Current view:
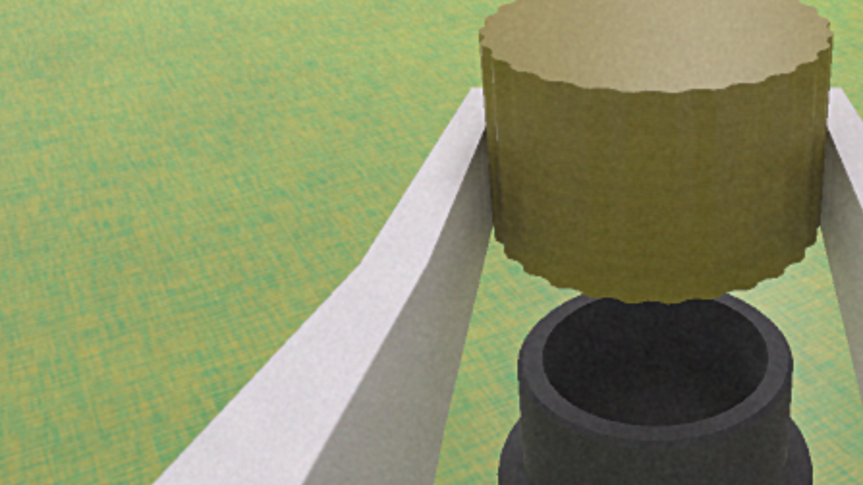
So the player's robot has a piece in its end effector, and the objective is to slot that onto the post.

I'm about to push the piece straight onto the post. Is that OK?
Yes. It's lined up and straight, so guide it straight on.
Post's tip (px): [655, 351]
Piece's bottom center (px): [656, 213]
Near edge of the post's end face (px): [655, 440]
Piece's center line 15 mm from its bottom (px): [656, 118]
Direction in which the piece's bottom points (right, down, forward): [0.00, 0.91, 0.42]
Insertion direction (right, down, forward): [0.00, 0.91, 0.42]
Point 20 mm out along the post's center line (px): [655, 239]
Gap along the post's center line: 0.0242 m
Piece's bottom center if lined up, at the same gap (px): [655, 213]
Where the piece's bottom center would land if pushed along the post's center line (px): [656, 351]
